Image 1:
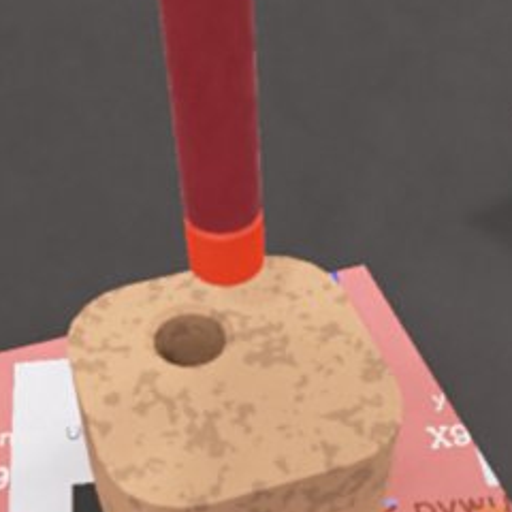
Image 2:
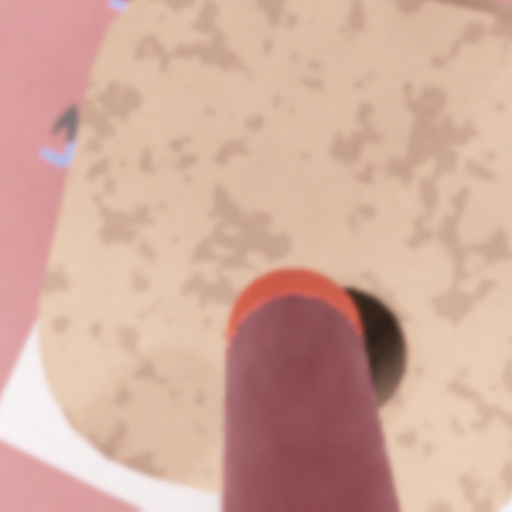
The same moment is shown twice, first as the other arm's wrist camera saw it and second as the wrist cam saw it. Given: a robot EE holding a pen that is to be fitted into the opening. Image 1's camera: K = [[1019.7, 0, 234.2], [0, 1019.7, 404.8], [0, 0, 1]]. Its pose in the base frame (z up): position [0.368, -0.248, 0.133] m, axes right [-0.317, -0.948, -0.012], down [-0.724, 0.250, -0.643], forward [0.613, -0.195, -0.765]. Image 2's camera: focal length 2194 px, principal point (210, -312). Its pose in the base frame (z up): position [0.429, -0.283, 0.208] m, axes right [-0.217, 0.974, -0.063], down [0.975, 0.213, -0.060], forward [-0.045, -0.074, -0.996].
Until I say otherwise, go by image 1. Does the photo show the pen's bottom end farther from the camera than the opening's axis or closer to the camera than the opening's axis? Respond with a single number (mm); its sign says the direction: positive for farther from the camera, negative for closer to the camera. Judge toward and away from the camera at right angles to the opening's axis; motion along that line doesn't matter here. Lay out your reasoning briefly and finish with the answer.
Image 1: leading end at (227, 265), opening at (189, 334)
Image 2: leading end at (293, 331), opening at (340, 357)
Let g be the gap along the axis, d the offset away from image 1's camera, and s the offset to the right in image 1
s ≈ 5.9 mm
In image 1 it looks 9.0 mm out along the axis: 0.7 g + 0.72 d - 0.02 s = 9.0
In image 2 it looks -1.7 mm out along the axis: 0.23 g + 0.86 d - 0.44 s = -1.7
Solving: g = 16.5 mm, d = -3.4 mm
So: -3.4
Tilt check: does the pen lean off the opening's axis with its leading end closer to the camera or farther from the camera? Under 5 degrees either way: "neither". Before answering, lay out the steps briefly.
Leading end at (227, 265)
30 mm back along its center line: (211, 72)
If it were straight, that would be at (222, 68)
The difference has a component of 2.8 px closer to the camera
At about 4.87 px/mm, that's 2.8 / 4.87 = 0.6 mm
Its tail end leans asin(0.6 / 30) = 1° that way, so its leading end points farther from the camera
So: neither
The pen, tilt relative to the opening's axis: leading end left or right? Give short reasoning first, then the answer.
Leading end at (227, 265)
30 mm back along its center line: (211, 72)
If it were straight, that would be at (222, 68)
The difference has a component of 11.3 px left
At about 8.79 px/mm, that's 11.3 / 8.79 = 1.3 mm
Its tail end leans asin(1.3 / 30) = 2° that way, so its leading end points right
So: right
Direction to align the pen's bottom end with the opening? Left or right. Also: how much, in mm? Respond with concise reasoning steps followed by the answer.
Leading end at (227, 265), opening at (189, 334)
Gap along the axis ≈ 16.6 mm
Pushed straight in, it lands at (229, 349)
Its miss has a component of 39.1 px right
Scale that way ≈ 6.67 px/mm
Offset = 39.1 / 6.67 = 5.9 mm
So: 5.9 mm left
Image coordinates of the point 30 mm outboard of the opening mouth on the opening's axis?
(178, 171)
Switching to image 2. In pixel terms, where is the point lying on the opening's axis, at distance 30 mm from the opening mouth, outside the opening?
(339, 461)
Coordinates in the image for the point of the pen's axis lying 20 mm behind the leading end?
(299, 402)
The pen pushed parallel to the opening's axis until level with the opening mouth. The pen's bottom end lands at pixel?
(298, 285)
